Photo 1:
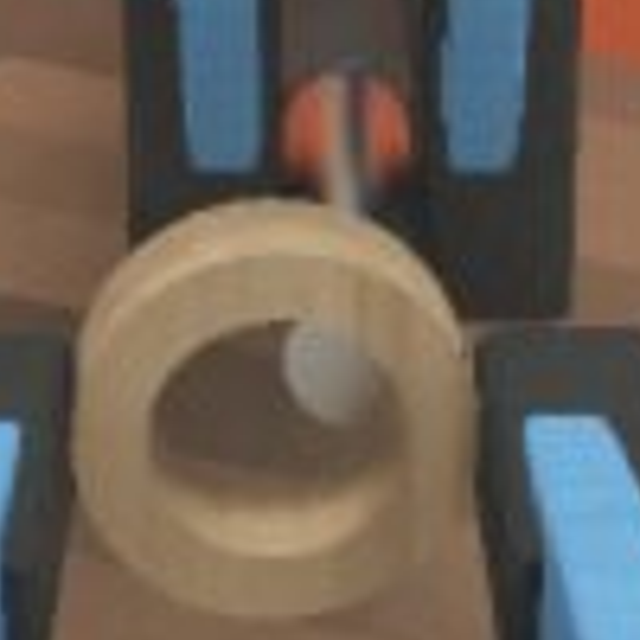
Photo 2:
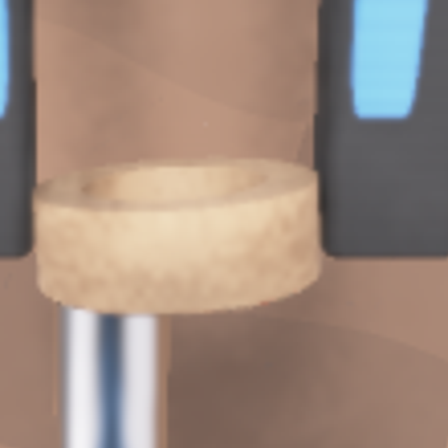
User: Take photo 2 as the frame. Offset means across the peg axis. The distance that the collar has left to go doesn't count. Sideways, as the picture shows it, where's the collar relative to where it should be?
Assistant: Too far right
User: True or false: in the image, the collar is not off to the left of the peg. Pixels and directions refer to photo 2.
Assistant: True
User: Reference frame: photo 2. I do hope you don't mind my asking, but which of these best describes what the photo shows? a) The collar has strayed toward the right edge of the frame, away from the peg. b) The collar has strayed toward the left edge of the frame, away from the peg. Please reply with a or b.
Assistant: a
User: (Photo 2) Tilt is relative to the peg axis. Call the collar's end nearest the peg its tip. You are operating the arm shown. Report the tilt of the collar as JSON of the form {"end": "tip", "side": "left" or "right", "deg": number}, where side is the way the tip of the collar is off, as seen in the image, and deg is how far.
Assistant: {"end": "tip", "side": "right", "deg": 4}
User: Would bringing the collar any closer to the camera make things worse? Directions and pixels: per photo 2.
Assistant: No
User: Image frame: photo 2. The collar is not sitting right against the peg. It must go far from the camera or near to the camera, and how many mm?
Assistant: Near to the camera, by 1 mm.
